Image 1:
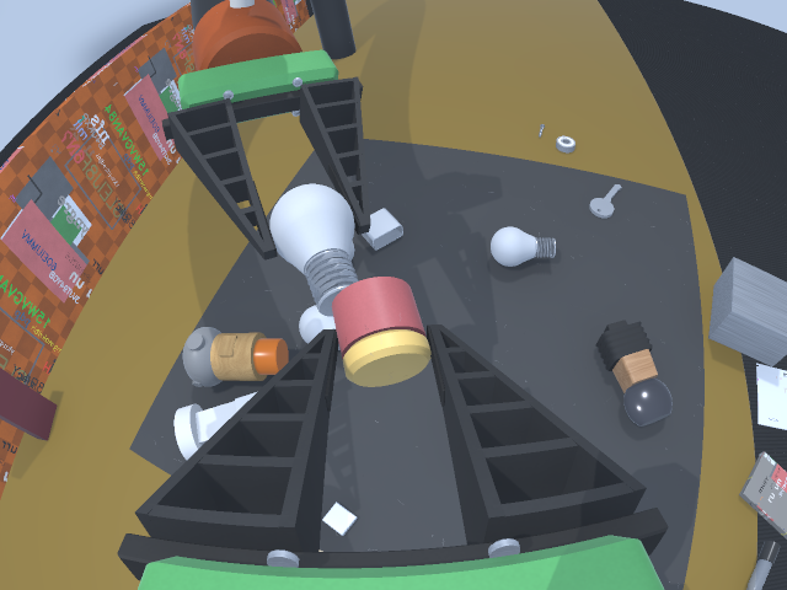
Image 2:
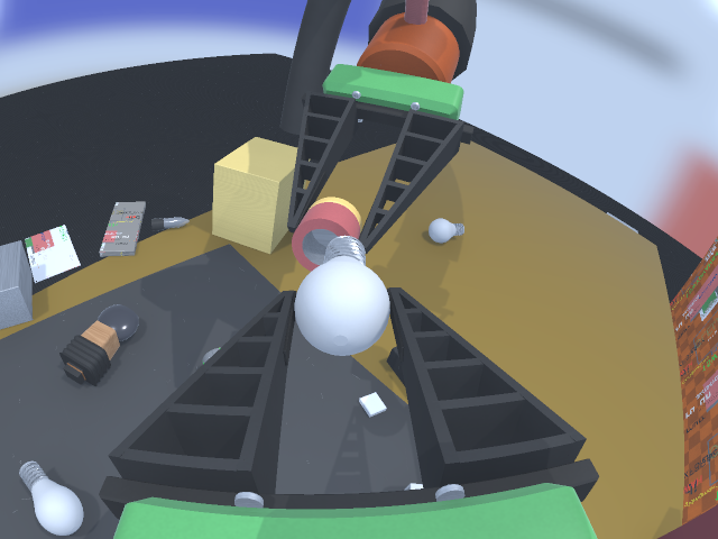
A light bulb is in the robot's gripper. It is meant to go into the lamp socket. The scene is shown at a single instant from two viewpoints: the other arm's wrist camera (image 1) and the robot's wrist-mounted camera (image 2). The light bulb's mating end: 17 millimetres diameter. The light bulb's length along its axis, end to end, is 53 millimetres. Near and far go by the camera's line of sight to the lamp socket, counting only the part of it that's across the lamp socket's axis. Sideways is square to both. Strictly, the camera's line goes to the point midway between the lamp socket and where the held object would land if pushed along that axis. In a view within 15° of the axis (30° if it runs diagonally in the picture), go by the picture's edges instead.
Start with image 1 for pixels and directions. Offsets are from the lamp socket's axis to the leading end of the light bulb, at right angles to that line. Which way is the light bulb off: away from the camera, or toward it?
toward
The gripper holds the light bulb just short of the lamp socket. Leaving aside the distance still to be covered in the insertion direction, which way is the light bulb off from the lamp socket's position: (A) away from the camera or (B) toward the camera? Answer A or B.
B
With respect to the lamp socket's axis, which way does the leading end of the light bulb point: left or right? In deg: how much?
right, 8.1°
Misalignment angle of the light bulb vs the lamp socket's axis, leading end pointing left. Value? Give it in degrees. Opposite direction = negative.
-8.1
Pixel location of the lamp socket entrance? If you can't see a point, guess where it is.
(371, 301)
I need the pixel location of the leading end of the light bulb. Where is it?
(341, 303)
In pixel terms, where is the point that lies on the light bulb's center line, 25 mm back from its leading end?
(320, 248)
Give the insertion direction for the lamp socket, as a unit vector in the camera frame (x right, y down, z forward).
[0.24, 0.82, -0.52]
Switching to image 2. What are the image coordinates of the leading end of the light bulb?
(345, 252)
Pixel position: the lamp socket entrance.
(322, 247)
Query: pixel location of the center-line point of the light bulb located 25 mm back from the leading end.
(343, 287)
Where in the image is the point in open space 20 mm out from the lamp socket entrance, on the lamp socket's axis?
(311, 273)
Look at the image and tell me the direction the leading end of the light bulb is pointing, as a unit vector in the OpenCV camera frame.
[0.00, -0.55, 0.83]
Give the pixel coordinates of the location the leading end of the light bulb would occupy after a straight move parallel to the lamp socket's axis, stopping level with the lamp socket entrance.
(345, 250)
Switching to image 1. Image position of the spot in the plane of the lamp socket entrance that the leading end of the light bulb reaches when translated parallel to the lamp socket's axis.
(342, 306)
